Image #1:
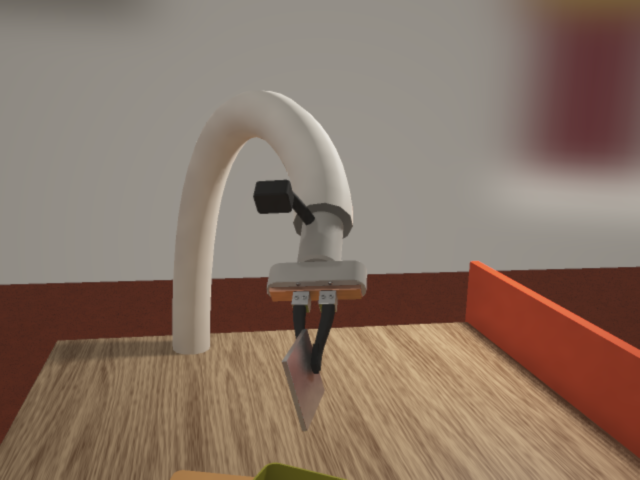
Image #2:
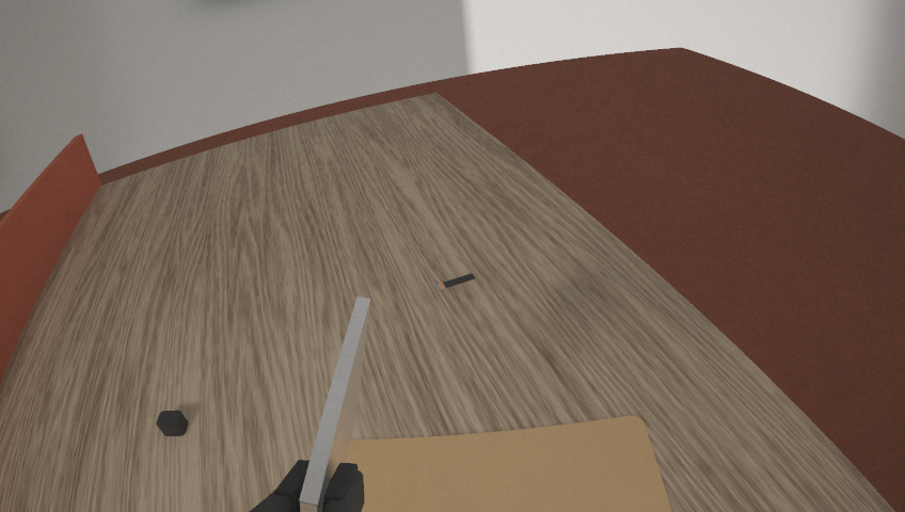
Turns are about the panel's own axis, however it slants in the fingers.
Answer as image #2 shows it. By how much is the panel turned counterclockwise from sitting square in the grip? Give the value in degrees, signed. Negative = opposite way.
-11

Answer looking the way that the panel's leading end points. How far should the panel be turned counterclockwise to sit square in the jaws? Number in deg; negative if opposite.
11

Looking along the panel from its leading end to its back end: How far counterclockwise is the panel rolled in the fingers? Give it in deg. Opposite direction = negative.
11
